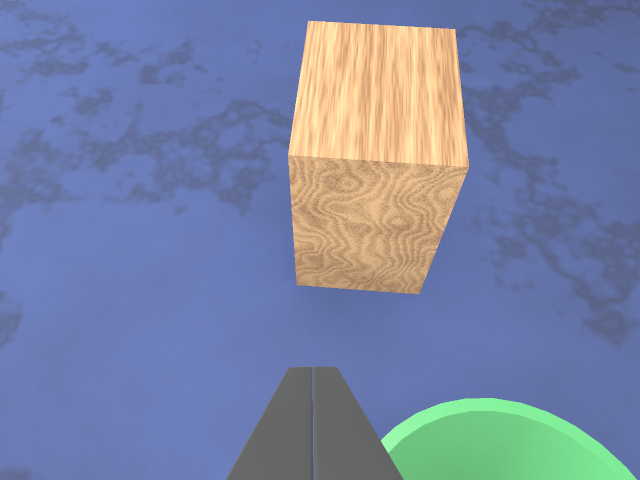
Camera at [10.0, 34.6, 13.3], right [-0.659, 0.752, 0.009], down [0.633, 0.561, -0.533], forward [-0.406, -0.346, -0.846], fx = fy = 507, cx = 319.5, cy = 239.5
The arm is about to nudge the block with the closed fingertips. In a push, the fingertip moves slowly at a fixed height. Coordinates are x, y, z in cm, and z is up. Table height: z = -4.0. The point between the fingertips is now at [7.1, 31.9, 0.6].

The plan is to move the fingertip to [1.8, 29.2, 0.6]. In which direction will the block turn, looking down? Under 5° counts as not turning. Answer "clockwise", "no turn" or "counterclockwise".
no turn
